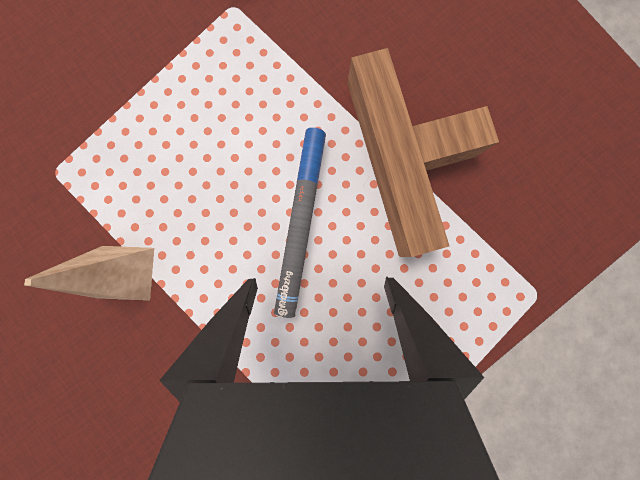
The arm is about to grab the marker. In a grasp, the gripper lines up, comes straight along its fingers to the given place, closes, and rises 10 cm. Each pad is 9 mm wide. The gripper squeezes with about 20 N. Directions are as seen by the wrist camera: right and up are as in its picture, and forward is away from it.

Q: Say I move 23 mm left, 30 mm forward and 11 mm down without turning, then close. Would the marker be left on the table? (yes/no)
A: no

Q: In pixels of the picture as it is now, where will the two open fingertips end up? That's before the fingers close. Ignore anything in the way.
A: (237, 290) and (343, 289)
